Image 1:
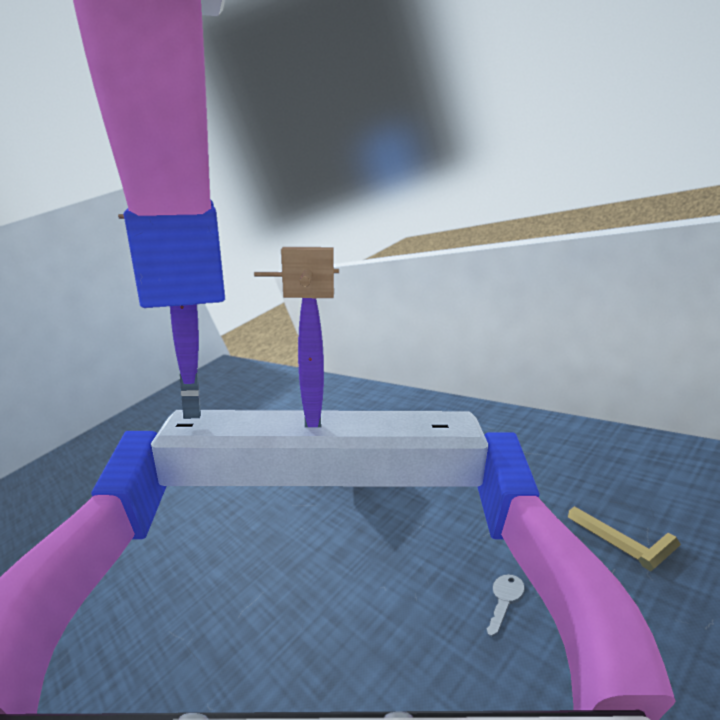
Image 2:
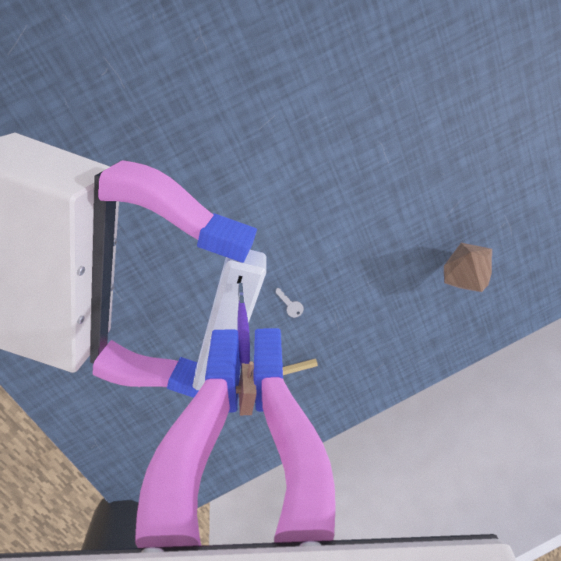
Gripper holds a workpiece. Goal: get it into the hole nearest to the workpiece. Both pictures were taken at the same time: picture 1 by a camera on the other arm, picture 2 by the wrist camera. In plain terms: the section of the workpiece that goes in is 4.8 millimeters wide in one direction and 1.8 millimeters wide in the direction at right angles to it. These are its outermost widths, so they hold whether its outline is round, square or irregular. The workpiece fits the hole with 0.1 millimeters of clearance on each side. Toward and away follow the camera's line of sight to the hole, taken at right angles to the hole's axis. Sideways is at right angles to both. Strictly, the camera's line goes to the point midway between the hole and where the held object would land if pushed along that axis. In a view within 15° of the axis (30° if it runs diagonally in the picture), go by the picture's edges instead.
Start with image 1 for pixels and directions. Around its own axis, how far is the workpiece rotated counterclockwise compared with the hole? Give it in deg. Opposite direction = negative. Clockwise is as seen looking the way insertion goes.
8

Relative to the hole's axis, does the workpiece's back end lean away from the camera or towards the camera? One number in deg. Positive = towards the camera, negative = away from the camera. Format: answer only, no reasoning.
-5

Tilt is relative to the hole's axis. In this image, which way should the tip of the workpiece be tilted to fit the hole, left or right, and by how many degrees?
Right, 3 degrees

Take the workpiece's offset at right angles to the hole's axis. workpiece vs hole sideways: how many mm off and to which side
2.4 mm, right

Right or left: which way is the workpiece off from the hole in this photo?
It's off to the right.

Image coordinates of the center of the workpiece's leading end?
(192, 417)

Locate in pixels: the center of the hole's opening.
(184, 425)

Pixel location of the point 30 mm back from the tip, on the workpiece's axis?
(184, 319)

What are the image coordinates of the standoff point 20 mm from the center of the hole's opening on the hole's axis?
(175, 364)

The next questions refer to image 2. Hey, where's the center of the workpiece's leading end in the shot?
(240, 286)

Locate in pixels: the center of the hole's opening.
(239, 279)

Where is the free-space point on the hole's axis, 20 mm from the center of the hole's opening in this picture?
(237, 306)

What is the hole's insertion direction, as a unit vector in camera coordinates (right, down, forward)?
[-0.04, -0.59, 0.81]

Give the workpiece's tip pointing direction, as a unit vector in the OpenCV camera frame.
[-0.12, -0.63, 0.77]

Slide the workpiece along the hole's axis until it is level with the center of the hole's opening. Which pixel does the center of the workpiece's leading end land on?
(240, 283)

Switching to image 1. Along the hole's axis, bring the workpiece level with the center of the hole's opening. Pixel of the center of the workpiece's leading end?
(193, 423)

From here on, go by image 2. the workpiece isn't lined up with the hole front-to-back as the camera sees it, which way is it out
back, away from the camera

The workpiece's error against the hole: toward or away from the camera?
Away
